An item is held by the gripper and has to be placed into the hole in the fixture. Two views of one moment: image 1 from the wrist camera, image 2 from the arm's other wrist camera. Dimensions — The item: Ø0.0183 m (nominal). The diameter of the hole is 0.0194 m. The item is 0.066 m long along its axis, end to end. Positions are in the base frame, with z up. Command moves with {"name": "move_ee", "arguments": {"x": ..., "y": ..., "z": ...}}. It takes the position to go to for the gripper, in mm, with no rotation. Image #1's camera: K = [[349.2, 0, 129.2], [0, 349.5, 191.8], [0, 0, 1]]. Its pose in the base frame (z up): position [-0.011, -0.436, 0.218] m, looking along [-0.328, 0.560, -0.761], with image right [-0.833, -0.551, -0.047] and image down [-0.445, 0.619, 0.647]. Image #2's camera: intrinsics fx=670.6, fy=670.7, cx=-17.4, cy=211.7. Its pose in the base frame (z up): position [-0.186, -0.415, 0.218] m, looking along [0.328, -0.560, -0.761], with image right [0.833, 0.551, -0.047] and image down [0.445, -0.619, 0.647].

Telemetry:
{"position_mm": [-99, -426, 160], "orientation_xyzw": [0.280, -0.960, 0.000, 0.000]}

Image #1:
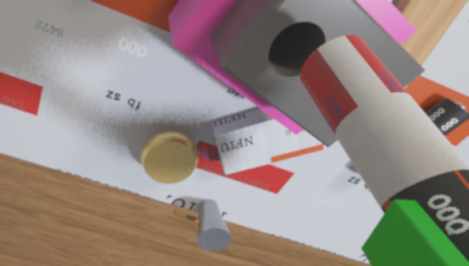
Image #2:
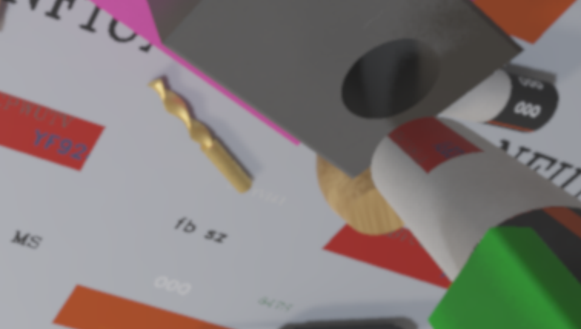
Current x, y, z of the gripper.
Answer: [-99, -426, 160]
